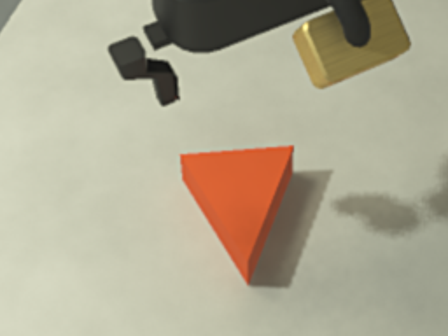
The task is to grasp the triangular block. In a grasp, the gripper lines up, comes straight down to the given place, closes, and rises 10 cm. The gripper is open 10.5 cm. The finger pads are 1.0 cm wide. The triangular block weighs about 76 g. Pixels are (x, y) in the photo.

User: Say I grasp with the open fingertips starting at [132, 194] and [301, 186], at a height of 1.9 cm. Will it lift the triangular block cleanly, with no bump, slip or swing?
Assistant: Yes.
